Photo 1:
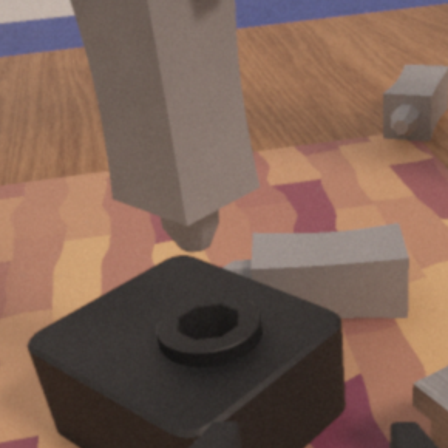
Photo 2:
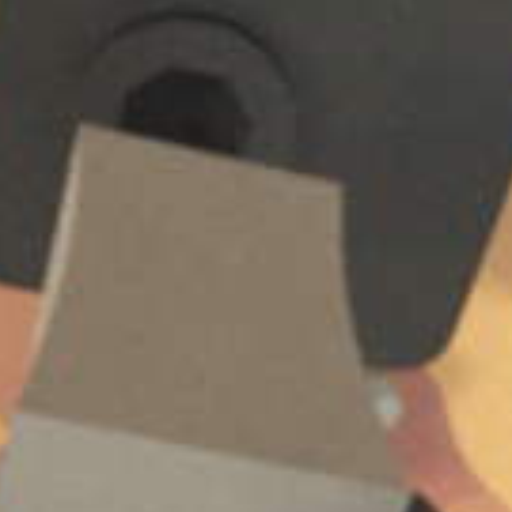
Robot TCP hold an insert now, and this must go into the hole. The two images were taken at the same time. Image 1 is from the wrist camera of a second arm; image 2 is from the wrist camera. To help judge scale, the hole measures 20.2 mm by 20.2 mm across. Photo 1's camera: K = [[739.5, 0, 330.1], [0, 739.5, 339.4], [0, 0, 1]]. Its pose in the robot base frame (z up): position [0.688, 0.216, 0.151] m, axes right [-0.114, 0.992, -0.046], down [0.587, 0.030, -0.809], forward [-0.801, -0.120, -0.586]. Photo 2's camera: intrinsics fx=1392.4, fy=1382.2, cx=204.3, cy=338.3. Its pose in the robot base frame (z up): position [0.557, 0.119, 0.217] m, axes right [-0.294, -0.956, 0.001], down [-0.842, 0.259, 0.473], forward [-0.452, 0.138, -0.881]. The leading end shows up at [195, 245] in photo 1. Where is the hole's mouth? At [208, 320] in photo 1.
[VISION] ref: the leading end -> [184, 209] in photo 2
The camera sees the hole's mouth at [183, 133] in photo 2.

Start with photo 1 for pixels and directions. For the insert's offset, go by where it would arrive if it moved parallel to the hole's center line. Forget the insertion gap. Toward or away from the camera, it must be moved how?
Toward the camera
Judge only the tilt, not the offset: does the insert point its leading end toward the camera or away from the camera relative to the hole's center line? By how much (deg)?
Toward, 0.1°
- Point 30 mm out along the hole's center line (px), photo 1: [194, 242]
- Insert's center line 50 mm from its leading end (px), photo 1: [168, 87]
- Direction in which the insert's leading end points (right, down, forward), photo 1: [0.04, 0.81, 0.58]
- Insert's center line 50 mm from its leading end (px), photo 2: [178, 392]
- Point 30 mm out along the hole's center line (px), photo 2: [180, 207]
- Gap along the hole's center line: 28.6 mm
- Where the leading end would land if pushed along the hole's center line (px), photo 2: [186, 138]
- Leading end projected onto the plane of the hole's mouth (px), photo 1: [208, 319]
